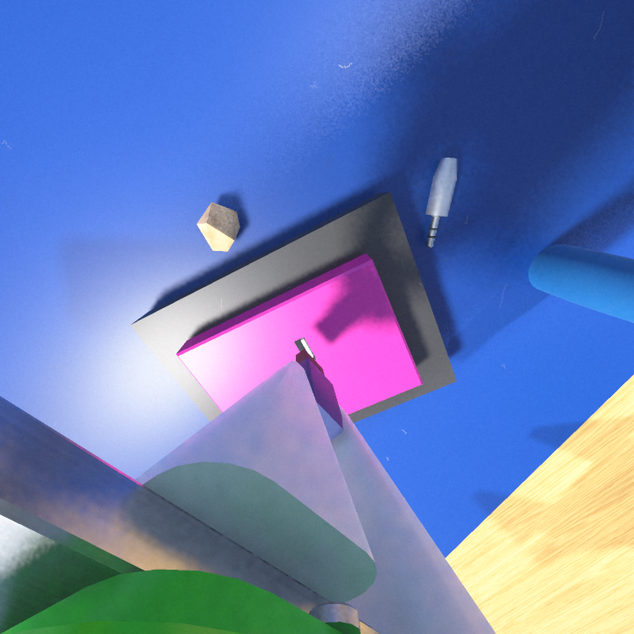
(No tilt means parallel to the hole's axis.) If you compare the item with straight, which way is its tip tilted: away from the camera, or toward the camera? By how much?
Away from the camera, 4.8 degrees

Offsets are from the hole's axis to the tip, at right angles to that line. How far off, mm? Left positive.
-1.5 mm

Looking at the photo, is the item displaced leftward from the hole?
No

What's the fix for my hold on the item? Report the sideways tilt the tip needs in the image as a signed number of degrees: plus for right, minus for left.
3.5°

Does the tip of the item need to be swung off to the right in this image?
Yes.

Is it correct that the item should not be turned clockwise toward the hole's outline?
No

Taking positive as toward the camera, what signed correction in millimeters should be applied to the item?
-1.2 mm

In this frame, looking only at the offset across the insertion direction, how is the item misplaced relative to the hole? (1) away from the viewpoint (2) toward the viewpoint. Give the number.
2

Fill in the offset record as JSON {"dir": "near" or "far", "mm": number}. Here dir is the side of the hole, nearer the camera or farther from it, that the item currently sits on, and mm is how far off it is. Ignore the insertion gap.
{"dir": "near", "mm": 1.2}
